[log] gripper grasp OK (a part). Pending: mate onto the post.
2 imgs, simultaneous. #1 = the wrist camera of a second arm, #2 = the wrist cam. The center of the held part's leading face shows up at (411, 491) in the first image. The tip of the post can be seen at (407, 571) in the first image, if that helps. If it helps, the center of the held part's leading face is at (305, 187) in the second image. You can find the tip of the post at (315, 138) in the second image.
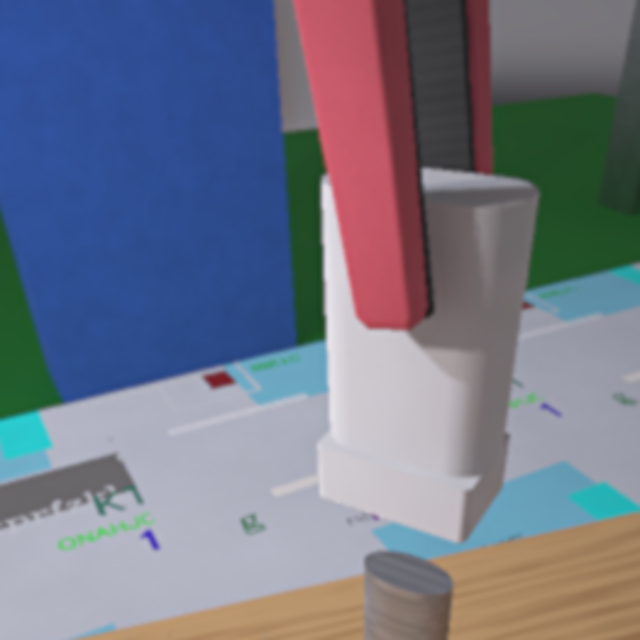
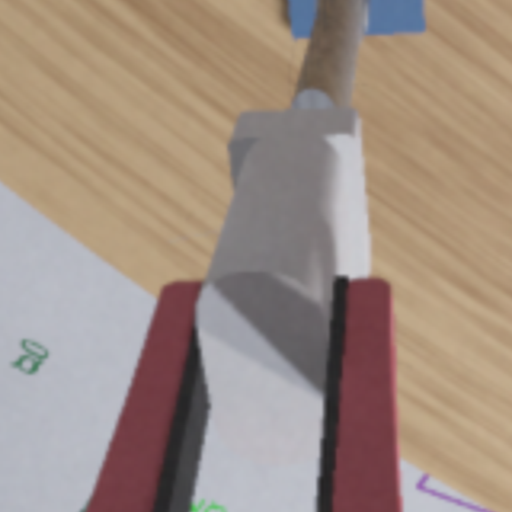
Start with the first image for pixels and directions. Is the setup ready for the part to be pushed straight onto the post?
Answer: Yes. It's lined up and straight, so push it straight on.
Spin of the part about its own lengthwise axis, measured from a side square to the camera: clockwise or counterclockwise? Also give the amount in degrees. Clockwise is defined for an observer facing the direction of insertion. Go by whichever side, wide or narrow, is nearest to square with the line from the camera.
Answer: 24 deg clockwise
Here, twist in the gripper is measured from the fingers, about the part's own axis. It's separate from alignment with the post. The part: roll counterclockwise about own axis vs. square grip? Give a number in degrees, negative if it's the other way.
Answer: 0
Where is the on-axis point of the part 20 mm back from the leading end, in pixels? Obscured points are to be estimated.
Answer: (417, 368)
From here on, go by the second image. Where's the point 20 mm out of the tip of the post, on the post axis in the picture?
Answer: (302, 200)
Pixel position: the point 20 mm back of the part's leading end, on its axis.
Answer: (289, 262)
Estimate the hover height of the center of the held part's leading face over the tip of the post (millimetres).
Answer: 16.1
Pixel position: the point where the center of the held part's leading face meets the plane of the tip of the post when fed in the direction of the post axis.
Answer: (315, 138)
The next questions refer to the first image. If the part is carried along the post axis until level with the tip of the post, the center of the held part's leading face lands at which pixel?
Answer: (407, 571)
